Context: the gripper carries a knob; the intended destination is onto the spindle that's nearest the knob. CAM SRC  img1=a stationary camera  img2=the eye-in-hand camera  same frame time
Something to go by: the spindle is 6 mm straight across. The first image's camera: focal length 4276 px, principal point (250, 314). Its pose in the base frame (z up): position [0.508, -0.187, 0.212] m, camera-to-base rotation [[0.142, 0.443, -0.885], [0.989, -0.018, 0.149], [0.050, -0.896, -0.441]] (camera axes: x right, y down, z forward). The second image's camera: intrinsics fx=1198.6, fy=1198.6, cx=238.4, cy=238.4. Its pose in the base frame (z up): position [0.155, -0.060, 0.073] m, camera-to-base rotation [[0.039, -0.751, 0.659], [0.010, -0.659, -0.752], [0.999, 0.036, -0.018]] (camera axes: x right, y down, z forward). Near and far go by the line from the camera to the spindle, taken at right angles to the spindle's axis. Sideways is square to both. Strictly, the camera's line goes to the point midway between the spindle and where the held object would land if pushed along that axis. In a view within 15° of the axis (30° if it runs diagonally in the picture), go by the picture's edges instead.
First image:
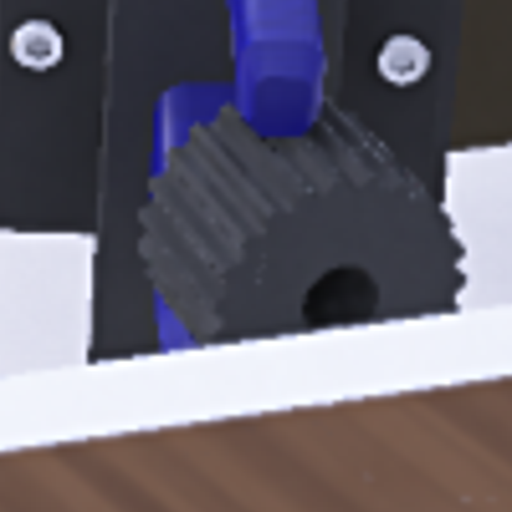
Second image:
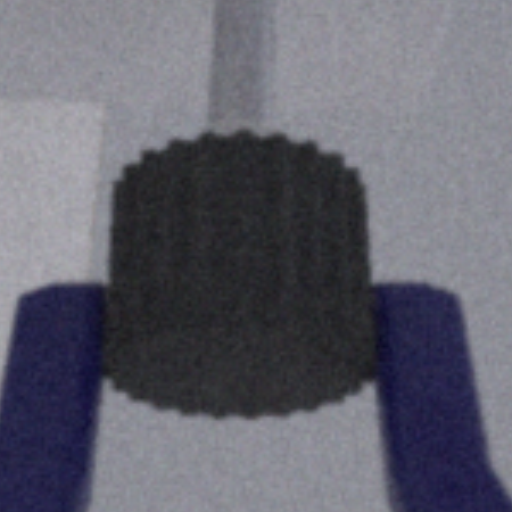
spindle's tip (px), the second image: (239, 136)
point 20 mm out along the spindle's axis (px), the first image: (226, 252)
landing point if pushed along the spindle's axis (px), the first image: (388, 351)
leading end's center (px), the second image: (239, 197)
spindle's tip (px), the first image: (330, 363)
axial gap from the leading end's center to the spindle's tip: 9 mm
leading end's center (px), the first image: (340, 302)
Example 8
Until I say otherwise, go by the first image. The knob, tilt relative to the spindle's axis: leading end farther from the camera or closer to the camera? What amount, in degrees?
farther, 1°
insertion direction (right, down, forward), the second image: [0.04, -0.89, 0.45]
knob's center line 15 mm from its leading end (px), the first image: (265, 215)
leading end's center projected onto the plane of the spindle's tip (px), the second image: (243, 107)
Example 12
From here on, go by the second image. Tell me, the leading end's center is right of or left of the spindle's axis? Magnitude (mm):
0 mm
